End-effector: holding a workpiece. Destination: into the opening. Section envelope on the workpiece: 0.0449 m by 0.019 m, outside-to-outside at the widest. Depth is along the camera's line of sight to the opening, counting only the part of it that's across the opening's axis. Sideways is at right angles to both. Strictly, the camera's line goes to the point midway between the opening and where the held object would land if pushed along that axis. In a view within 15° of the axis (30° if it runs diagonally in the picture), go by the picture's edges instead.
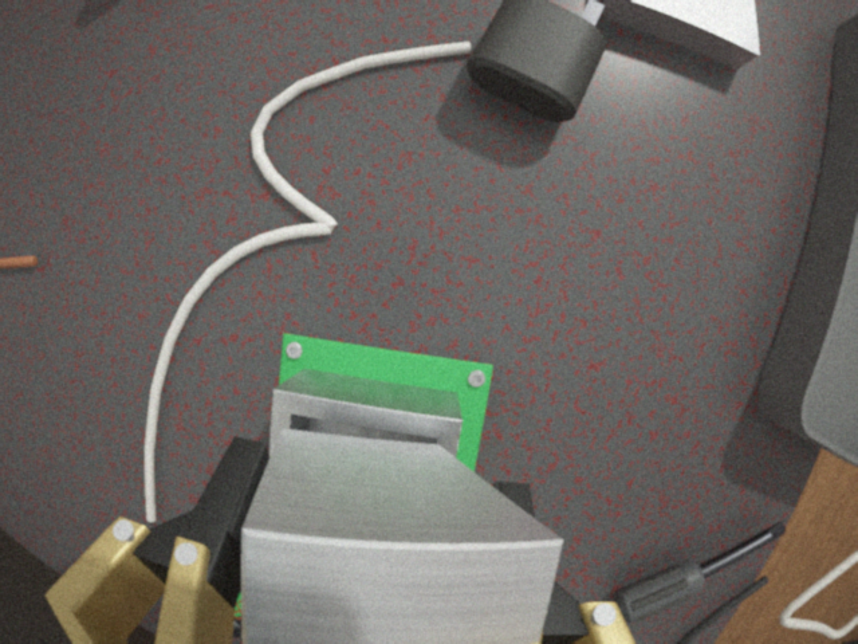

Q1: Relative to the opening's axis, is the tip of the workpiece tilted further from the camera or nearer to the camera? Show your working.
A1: Tip at (358, 469)
50 mm back along its center line: (383, 541)
If it were straight, that would be at (315, 571)
The difference has a component of 47.0 px nearer to the camera
At about 4.25 px/mm, that's 47.0 / 4.25 = 11.1 mm
Its back end leans asin(11.1 / 50) = 13° that way, so its tip points further from the camera
Answer: further

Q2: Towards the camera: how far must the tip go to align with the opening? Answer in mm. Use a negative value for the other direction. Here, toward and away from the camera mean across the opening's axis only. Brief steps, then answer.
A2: Tip at (358, 469), opening at (359, 456)
Gap along the axis ≈ 11.1 mm
Pushed straight in, it lands at (364, 455)
Its miss has a component of 2.7 px nearer to the camera
Scale that way ≈ 2.94 px/mm
Offset = 2.7 / 2.94 = 0.9 mm
Answer: -0.9

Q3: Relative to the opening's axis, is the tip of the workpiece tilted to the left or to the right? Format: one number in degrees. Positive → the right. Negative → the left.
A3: -10
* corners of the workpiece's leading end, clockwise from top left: (284, 430), (436, 446), (428, 503), (279, 490)
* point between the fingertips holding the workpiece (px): (377, 488)
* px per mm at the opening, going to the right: 3.3
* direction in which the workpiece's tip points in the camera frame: [-0.24, 0.05, 0.97]
